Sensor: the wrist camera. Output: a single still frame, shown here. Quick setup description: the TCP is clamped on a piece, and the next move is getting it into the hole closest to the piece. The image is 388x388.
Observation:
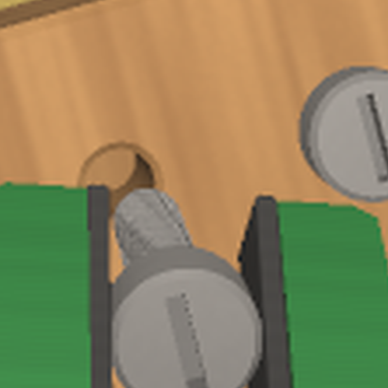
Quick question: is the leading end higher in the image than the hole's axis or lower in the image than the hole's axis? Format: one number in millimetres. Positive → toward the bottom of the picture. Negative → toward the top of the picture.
0.9

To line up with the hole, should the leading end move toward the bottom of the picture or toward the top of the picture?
Up

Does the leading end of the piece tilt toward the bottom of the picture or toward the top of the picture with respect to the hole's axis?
Up

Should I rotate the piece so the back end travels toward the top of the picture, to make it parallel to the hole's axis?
Yes

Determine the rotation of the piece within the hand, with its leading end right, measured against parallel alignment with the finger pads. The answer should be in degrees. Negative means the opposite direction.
0

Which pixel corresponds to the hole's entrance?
(120, 185)

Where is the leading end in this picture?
(146, 219)

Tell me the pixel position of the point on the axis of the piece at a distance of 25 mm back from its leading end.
(186, 343)

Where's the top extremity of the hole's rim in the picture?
(120, 150)

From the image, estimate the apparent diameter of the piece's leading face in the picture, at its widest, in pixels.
68 px

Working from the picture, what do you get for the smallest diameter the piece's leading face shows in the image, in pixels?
63 px

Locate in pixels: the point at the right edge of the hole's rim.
(155, 184)

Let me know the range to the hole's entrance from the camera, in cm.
17.6 cm

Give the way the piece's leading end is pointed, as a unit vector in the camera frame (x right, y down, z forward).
[-0.09, -0.23, 0.97]

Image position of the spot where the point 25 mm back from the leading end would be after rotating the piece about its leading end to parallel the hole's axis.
(193, 287)

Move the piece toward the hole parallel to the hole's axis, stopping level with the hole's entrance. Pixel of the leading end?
(130, 196)

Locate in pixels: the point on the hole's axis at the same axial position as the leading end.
(136, 207)
